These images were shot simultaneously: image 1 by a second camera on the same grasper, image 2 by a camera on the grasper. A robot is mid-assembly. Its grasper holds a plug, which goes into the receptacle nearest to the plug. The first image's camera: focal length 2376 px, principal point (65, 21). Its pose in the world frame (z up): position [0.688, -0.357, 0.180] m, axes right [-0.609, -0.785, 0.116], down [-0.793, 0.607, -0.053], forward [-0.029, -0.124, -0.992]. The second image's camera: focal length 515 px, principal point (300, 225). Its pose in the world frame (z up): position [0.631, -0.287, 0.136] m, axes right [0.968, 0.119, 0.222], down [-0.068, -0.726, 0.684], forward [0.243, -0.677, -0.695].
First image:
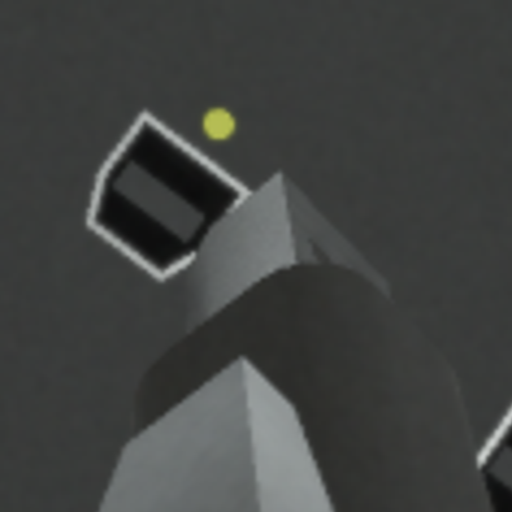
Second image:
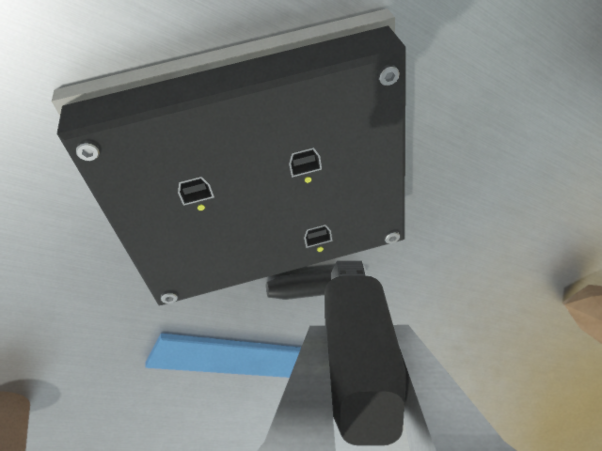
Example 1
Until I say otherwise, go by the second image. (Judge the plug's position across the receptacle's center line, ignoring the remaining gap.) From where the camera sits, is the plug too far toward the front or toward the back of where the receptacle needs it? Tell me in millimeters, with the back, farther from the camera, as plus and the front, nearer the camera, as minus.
-2.7 mm

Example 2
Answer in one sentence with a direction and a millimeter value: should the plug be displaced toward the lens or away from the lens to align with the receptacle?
It should be displaced 2.7 mm away from the lens.

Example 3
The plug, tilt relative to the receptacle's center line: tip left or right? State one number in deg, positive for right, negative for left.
6

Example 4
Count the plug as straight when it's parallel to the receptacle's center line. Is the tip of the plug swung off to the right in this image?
Yes.

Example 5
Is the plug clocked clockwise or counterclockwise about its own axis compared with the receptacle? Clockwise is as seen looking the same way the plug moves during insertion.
clockwise

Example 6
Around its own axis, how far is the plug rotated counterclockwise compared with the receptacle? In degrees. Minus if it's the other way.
-10

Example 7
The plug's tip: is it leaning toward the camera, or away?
away

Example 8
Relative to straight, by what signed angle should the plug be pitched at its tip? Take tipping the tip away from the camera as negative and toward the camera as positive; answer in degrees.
+26°
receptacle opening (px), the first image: (160, 201)
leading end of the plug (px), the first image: (276, 269)
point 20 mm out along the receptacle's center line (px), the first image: (213, 209)
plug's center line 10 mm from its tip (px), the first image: (291, 375)
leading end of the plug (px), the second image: (349, 274)
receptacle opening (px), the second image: (304, 162)
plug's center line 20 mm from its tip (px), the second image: (356, 324)
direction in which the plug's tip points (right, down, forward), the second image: [0.01, -0.38, 0.93]
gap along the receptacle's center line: 45.5 mm
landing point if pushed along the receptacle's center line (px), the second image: (303, 154)
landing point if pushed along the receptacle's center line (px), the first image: (138, 235)

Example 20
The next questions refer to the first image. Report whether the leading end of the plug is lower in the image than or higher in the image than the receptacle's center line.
lower

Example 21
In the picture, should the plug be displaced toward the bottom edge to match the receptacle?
No
